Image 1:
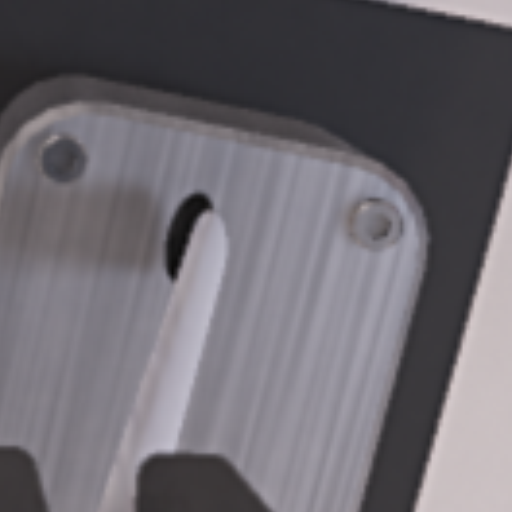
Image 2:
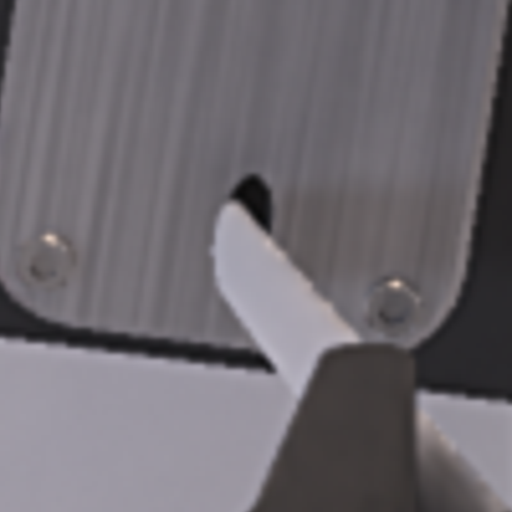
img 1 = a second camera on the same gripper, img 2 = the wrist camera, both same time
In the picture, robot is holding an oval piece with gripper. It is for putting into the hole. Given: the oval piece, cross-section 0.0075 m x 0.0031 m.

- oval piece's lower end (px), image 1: x=207, y=252
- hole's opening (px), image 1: x=189, y=238
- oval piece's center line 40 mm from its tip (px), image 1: x=153, y=432
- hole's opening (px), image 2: x=246, y=226
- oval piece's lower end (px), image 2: x=233, y=252
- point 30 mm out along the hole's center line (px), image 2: x=238, y=387
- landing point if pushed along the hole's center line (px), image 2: x=235, y=224
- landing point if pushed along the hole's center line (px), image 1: x=199, y=241

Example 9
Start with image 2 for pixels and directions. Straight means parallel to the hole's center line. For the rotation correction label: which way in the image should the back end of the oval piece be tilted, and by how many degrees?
Left, 11°

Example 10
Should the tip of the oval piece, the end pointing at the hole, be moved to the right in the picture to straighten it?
Yes

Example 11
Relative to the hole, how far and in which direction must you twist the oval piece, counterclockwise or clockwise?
Twist it 9° clockwise.

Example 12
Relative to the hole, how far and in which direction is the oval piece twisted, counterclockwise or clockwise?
It's twisted 9° counterclockwise.

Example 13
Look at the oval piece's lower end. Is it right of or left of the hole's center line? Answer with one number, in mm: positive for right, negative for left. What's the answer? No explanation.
-0.9

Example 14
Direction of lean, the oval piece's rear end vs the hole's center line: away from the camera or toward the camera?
toward
